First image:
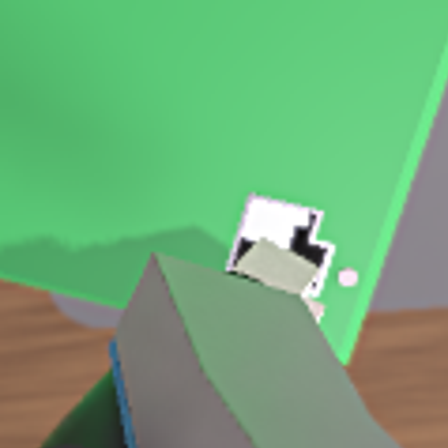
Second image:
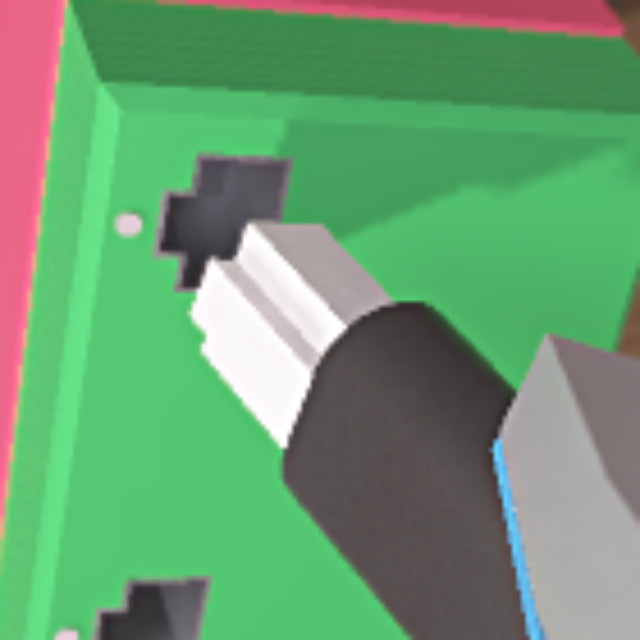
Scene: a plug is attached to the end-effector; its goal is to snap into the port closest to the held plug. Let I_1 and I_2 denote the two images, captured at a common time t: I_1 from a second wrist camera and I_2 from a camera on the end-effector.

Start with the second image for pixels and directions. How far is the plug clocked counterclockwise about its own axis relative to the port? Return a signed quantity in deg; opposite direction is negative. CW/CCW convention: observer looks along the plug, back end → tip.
-10
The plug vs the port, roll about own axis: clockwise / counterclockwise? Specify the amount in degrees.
Clockwise, 10°
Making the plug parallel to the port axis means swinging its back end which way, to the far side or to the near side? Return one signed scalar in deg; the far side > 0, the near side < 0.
-10
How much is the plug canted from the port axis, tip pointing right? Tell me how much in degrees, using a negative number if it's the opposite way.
-13
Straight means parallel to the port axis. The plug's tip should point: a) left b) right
b
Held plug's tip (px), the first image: [267, 297]
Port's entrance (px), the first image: [269, 256]
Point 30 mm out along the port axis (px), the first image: [262, 410]
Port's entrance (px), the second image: [233, 225]
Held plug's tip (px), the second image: [259, 285]
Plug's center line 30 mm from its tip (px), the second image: [477, 529]
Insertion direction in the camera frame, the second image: [-0.33, -0.58, 0.74]
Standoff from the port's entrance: 9.0 mm
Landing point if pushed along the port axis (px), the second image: [233, 225]
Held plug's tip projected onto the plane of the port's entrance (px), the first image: [269, 256]
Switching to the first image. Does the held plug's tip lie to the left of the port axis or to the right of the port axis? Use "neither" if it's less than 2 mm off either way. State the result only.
neither
